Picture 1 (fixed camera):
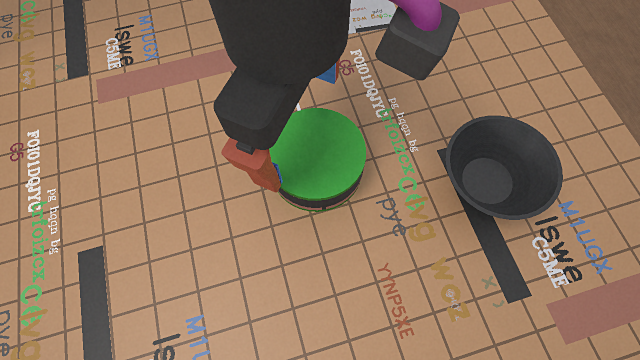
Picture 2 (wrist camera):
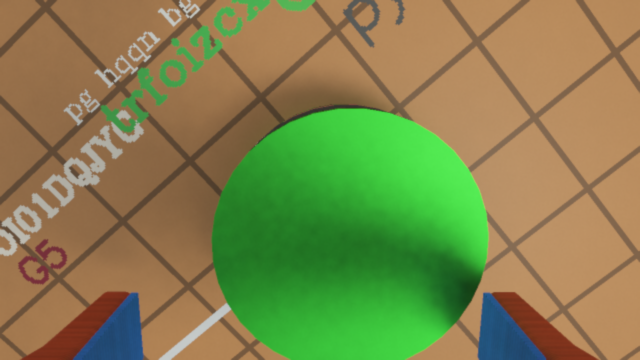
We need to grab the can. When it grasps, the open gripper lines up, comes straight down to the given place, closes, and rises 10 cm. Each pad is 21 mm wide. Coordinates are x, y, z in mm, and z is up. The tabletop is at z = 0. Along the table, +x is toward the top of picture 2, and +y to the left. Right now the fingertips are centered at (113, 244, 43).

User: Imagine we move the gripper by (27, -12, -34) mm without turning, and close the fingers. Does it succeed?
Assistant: Yes

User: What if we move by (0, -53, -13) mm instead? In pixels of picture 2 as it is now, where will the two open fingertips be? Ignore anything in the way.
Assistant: (320, 303) and (626, 303)

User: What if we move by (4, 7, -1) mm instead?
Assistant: (118, 311) and (457, 311)

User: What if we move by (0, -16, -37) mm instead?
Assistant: (219, 274) and (485, 274)

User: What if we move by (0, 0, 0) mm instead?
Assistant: (140, 324) and (478, 324)
